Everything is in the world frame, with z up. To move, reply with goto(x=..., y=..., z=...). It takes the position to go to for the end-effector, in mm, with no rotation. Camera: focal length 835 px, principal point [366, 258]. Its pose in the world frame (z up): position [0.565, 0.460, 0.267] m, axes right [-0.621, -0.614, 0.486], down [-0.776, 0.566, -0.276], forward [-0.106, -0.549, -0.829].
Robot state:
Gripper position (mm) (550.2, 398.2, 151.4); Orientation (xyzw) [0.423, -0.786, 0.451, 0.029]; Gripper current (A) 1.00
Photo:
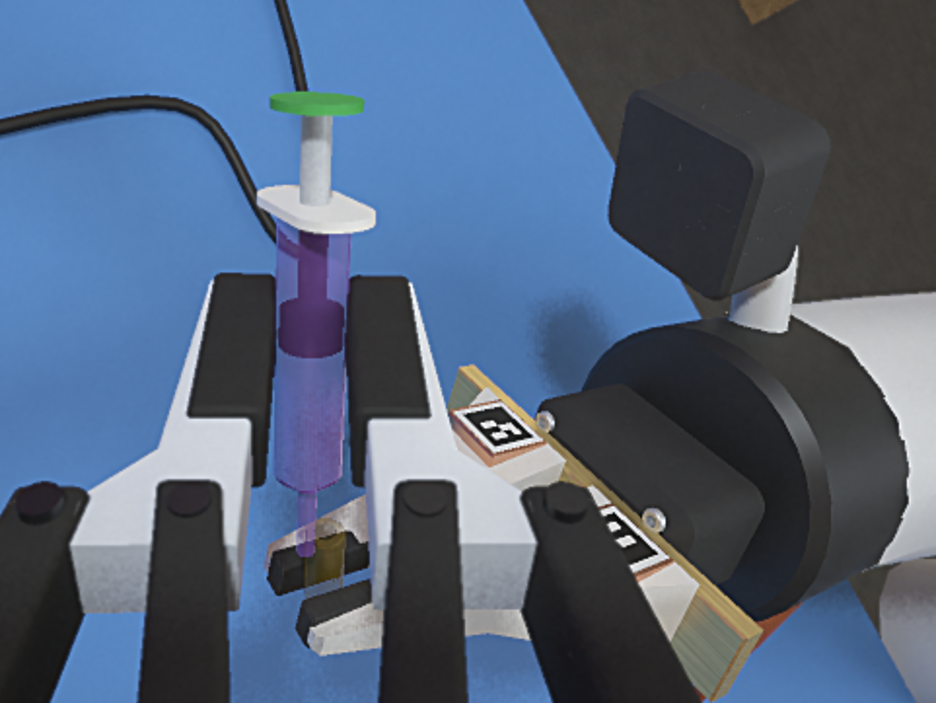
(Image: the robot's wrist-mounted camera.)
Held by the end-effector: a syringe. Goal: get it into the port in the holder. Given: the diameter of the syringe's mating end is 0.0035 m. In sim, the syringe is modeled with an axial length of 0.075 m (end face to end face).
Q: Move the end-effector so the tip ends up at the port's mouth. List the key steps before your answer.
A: Now at (550.2, 398.2, 151.4)
Move by (-1.3, -5.9, -2.8)
x: 550.2 - 1.3 = 548.9
y: 398.2 - 5.9 = 392.3
z: 151.4 - 2.8 = 148.6
So: goto(x=548.9, y=392.3, z=148.6)
